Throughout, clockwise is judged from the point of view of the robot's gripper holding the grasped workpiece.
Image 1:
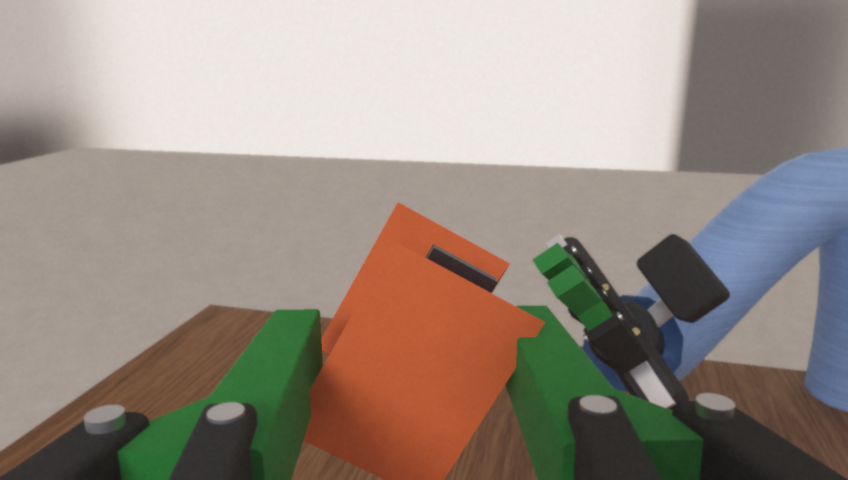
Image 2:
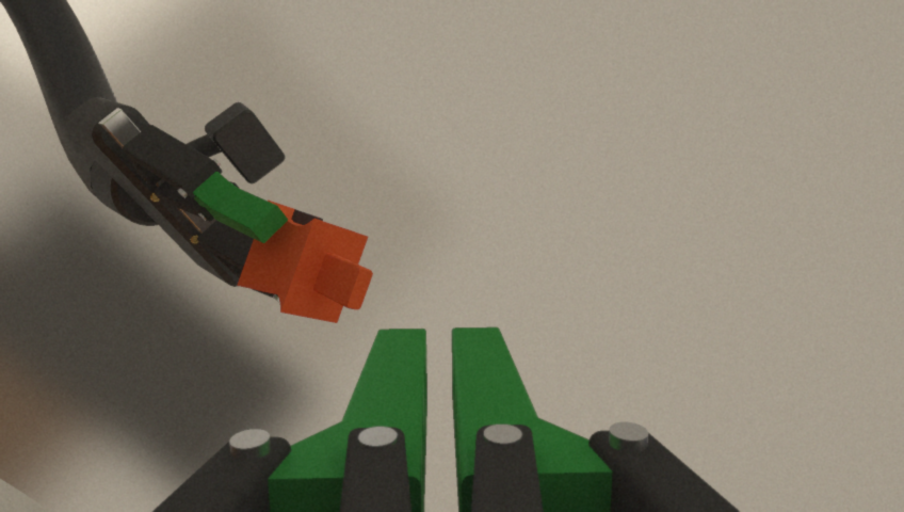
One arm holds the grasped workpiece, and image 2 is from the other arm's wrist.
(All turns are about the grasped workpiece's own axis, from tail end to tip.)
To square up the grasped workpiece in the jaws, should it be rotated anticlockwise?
yes

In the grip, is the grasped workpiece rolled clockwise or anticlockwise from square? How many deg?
clockwise, 30°
